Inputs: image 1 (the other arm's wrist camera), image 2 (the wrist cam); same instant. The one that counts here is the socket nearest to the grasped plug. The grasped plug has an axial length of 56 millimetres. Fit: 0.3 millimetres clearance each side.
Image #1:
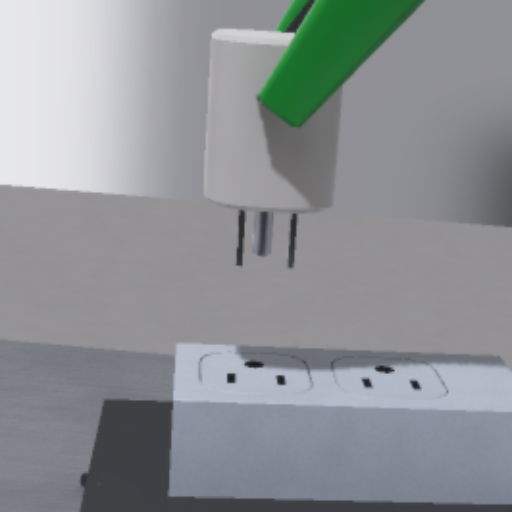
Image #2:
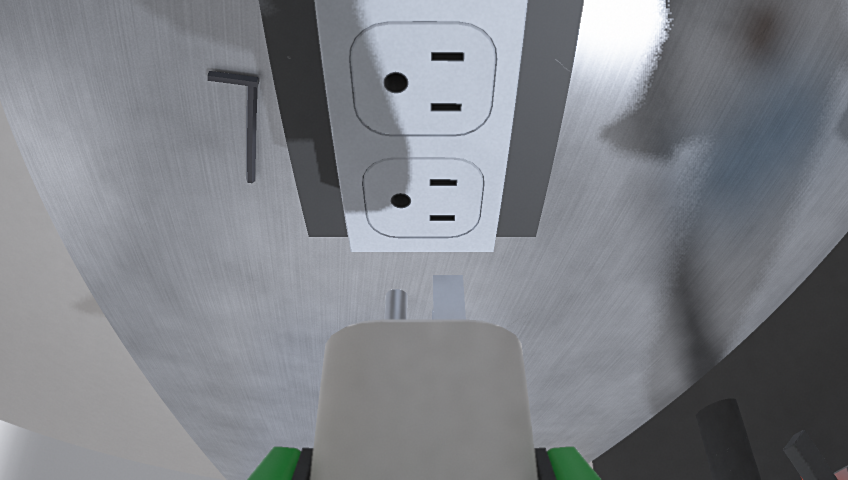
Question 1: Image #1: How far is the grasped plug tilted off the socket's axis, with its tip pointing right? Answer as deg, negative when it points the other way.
0
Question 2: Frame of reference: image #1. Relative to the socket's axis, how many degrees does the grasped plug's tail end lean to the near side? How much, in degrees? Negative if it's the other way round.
0
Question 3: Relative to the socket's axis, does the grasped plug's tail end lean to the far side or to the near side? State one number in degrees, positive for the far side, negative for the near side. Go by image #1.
0
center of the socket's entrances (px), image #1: (255, 372)
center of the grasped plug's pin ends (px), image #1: (262, 260)
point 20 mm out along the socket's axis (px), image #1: (260, 298)
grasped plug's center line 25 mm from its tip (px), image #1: (269, 162)
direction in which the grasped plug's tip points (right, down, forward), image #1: [-0.07, 0.97, 0.24]
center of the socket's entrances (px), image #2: (423, 200)
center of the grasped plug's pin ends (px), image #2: (423, 293)
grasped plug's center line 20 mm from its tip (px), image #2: (423, 375)
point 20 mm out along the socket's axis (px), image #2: (423, 259)
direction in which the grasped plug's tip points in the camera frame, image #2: [0.00, -0.74, 0.68]
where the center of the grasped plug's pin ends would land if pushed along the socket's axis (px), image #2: (423, 200)
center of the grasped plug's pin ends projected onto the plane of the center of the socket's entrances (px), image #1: (255, 372)
